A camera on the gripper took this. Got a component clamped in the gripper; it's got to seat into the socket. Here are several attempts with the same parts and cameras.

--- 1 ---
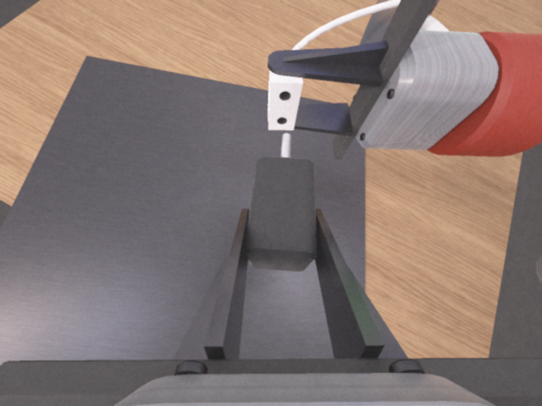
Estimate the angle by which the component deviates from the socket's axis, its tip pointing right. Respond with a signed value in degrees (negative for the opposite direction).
4
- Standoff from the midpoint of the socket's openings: 0.0293 m

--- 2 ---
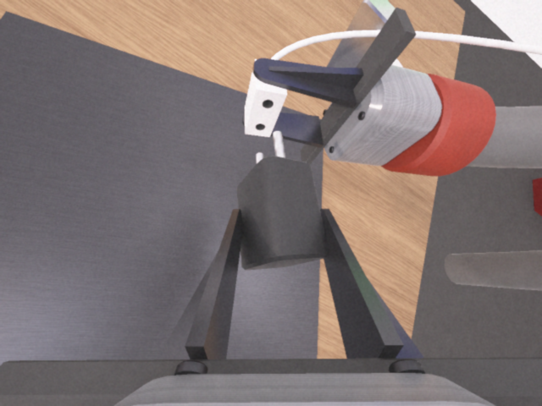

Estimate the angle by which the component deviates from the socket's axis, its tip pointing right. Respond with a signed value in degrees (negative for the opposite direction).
-3
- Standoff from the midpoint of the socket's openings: 0.0263 m

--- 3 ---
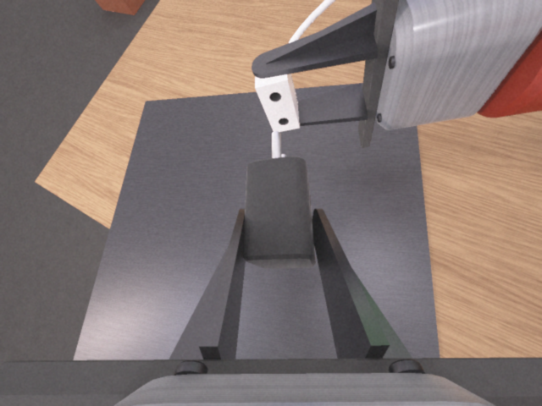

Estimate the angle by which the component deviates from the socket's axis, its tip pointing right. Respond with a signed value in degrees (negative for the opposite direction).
0
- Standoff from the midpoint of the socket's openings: 0.0257 m

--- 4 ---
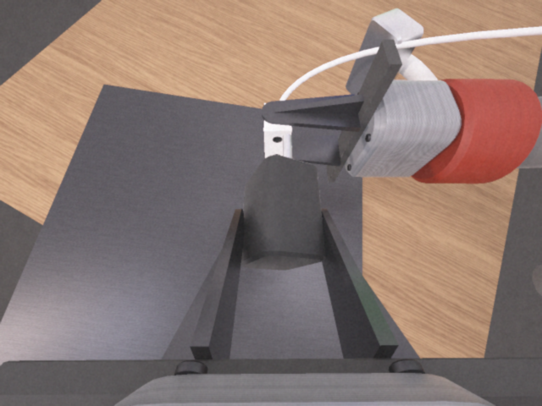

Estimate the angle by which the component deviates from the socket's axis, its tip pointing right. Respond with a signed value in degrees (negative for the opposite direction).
1
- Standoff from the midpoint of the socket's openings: 0.0197 m
